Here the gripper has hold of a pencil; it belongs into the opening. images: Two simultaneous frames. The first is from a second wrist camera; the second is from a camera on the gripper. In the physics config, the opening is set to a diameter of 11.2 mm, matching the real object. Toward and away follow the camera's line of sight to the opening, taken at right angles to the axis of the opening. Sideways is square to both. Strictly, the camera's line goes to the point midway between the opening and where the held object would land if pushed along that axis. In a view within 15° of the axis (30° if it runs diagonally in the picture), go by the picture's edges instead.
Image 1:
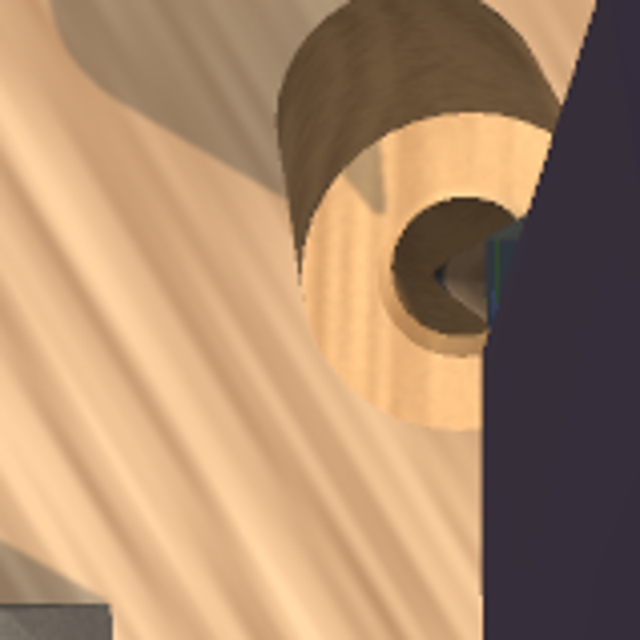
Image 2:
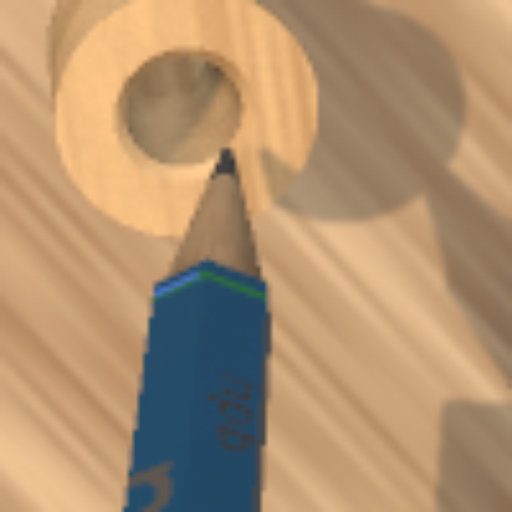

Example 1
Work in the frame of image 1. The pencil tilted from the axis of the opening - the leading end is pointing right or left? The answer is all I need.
left
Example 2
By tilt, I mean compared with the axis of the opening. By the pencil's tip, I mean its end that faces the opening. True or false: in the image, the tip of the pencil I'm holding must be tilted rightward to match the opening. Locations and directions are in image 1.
True
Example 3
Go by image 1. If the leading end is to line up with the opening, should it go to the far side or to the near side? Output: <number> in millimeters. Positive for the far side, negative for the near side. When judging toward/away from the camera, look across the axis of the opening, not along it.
3
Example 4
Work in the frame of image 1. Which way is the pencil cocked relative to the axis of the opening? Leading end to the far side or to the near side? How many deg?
far side, 16 deg
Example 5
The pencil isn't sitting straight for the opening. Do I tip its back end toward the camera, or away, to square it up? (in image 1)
Away
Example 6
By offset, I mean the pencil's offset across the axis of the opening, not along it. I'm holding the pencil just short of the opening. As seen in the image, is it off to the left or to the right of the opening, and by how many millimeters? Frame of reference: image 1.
To the left, 2 mm
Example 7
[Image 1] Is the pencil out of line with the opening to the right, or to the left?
left
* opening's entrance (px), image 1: (465, 272)
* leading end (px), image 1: (439, 275)
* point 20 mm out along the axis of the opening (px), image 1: (504, 386)
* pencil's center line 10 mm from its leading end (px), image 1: (487, 278)
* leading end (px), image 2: (227, 152)
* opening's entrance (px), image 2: (184, 115)
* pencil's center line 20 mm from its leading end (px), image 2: (214, 292)
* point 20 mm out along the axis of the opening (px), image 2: (207, 169)
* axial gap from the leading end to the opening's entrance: 7 mm
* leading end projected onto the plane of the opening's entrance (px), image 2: (219, 134)
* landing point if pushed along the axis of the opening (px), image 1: (428, 240)
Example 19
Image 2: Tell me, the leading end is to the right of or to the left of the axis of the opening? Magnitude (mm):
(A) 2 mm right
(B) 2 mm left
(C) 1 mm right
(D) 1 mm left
A
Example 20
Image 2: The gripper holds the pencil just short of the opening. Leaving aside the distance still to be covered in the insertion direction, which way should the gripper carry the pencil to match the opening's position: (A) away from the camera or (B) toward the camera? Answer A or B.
B
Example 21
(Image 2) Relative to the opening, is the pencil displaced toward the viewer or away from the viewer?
Away from the viewer
